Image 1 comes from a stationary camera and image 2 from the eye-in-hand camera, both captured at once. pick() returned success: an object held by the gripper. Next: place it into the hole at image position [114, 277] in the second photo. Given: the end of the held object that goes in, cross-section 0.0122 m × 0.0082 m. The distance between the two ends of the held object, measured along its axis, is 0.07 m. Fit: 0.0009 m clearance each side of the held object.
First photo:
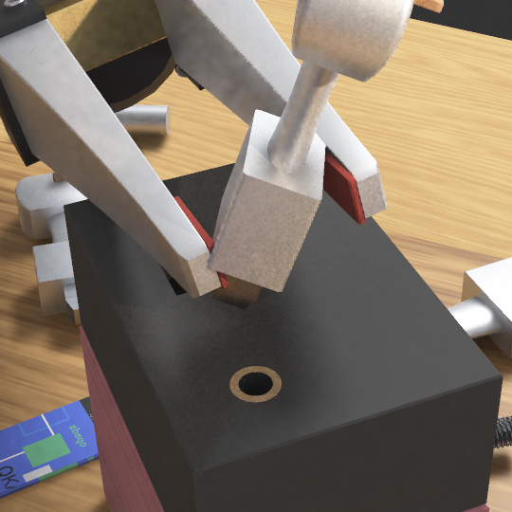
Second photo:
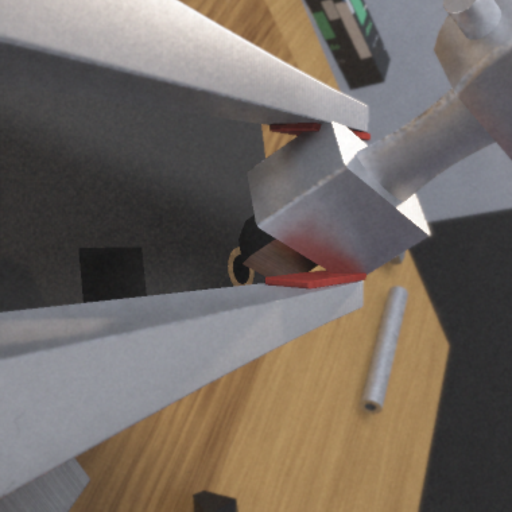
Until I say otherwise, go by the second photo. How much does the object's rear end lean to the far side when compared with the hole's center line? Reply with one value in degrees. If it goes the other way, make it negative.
2
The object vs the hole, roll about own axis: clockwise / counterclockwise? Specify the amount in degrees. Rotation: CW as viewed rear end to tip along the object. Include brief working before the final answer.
Across its tip, its midline runs from (254, 248) to (258, 272)
Matched to the hole, that would run from (249, 247) to (263, 274)
So it's rolled about 28° clockwise
Answer: 28° clockwise
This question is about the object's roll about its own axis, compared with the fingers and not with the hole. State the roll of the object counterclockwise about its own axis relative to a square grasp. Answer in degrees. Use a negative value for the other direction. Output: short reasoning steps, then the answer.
Across its tip, its midline runs from (254, 248) to (258, 272)
Square in the fingers, that would run from (249, 247) to (263, 274)
So it's rolled about 31° clockwise
Answer: -31
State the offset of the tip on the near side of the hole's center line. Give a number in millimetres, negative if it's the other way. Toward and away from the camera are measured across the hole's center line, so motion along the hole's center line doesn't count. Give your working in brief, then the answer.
The second photo: tip at (256, 260), hole at (114, 277)
The first photo: tip at (230, 291), hole at (188, 268)
Let g be the gap along the axis, d the offset away from the second photo's camera, and s the offset downward in the second photo
s ≈ 1.0 mm
In the second photo it looks 24.3 mm out along the axis: 0.74 g + 0.67 d = 24.3
In the first photo it looks -4.7 mm out along the axis: 0.78 g - 0.58 d - 0.22 s = -4.7
Solving: g = 11.7 mm, d = 23.4 mm
Answer: -23.4
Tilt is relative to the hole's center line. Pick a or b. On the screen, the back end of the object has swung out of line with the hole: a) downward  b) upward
b
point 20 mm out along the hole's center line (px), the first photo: (182, 186)
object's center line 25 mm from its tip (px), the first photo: (278, 174)
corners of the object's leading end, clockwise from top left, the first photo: (218, 274), (248, 284), (244, 309), (212, 298)
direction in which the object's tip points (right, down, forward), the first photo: [-0.32, 0.81, 0.48]
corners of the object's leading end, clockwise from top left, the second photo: (238, 239), (269, 257), (273, 281), (242, 263)
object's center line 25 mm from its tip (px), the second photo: (363, 189)
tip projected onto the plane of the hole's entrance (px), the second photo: (203, 269)
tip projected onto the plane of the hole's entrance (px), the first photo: (233, 339)
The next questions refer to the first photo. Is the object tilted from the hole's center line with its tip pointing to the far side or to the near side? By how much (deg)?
6° to the near side
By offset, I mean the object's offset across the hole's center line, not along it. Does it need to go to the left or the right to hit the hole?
left
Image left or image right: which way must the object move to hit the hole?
Image left
